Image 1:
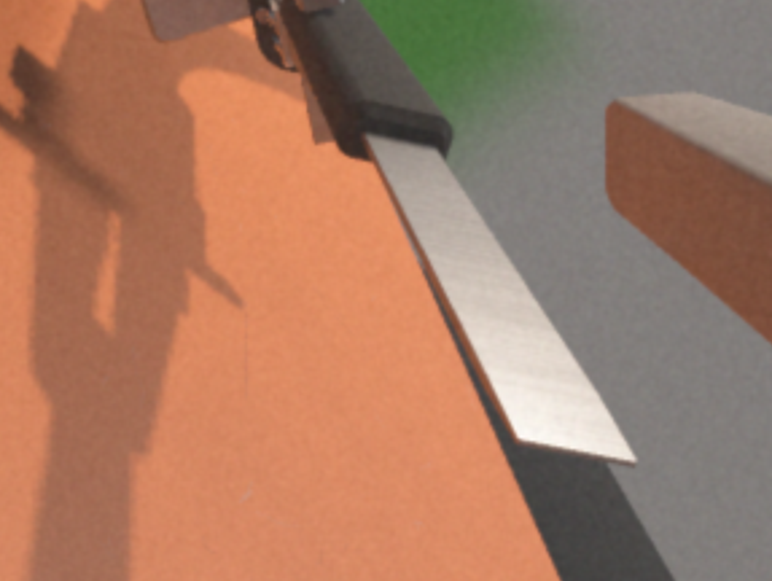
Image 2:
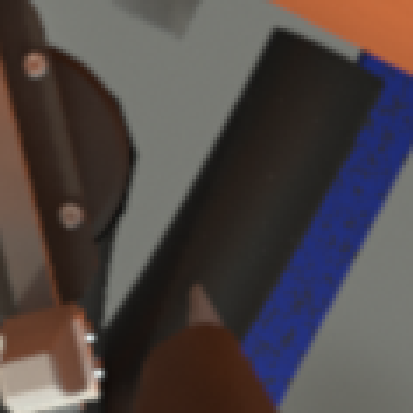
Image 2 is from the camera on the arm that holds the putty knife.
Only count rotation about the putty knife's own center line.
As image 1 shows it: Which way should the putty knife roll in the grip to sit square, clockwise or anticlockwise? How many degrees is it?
26 deg anticlockwise
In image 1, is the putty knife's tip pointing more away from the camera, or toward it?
toward
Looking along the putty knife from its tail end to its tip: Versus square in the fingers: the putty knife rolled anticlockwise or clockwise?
anticlockwise
